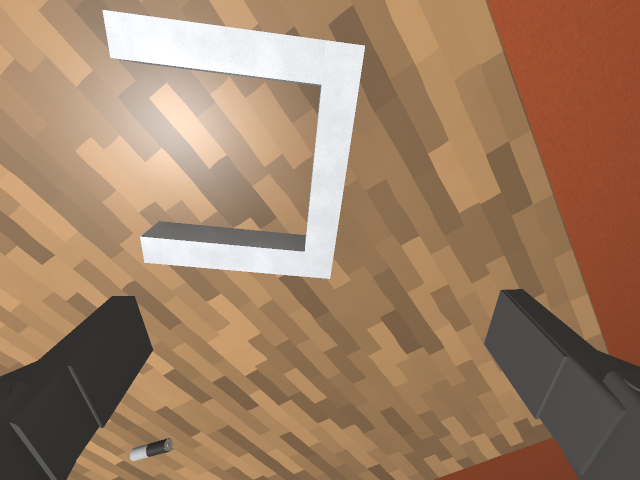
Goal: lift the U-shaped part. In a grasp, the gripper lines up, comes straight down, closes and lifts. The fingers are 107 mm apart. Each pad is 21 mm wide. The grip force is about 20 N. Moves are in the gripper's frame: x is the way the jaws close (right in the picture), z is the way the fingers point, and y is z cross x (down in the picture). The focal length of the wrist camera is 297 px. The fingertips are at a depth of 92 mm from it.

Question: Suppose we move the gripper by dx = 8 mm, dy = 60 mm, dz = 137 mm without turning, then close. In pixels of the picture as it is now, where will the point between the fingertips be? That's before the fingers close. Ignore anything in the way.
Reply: (327, 263)

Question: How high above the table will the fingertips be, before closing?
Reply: 19 mm

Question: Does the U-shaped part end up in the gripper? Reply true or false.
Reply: false

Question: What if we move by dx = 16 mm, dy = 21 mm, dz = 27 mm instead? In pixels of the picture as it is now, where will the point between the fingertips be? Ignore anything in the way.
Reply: (357, 316)

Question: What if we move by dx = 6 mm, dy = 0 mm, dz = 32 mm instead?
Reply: (333, 267)

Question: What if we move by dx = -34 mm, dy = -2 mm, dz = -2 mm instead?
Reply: (206, 321)
